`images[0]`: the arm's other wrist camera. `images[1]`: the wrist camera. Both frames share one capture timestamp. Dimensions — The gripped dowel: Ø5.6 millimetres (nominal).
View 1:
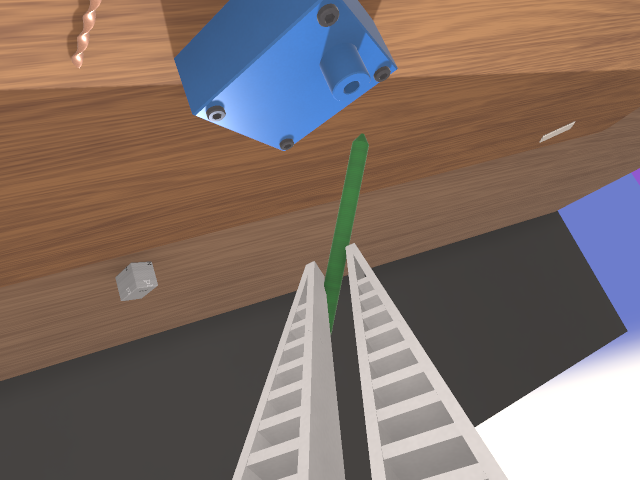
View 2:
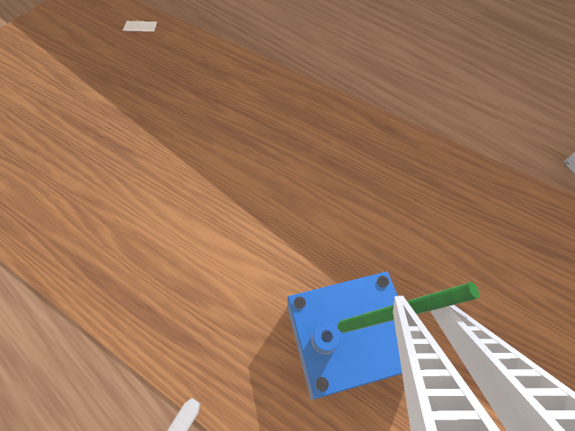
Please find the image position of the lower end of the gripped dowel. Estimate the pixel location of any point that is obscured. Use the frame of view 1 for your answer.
(362, 134)

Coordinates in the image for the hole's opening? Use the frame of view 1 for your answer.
(351, 87)

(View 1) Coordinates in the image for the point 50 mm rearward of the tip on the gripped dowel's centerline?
(332, 283)

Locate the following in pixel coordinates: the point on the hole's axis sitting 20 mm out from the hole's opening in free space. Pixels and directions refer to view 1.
(375, 136)

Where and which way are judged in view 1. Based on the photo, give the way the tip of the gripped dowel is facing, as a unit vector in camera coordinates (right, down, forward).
[0.20, -0.98, 0.07]

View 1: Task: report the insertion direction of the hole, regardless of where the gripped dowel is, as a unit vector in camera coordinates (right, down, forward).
[-0.36, -0.90, 0.26]

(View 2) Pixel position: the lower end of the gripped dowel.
(337, 328)

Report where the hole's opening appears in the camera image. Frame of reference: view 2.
(326, 336)

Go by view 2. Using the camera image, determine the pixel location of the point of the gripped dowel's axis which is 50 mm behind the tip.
(431, 302)

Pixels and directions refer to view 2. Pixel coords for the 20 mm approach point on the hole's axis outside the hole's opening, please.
(331, 328)

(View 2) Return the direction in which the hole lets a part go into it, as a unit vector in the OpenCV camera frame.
[-0.01, 0.48, 0.88]

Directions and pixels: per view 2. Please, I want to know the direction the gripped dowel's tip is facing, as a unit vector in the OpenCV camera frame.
[-0.57, 0.41, 0.71]

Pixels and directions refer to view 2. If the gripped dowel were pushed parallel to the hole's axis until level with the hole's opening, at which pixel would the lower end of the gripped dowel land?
(333, 334)

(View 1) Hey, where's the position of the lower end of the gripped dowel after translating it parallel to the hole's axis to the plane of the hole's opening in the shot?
(344, 93)

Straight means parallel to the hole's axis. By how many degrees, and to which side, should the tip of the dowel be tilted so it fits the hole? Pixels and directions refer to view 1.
34° to the left

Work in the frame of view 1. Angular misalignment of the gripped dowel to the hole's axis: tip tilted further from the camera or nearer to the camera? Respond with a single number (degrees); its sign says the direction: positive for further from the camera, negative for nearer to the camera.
-1

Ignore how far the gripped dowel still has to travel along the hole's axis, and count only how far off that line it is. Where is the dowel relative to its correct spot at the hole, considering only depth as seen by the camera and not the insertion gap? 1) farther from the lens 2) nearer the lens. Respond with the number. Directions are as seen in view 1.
1

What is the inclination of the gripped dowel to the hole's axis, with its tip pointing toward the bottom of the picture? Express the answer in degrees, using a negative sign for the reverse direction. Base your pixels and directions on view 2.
1
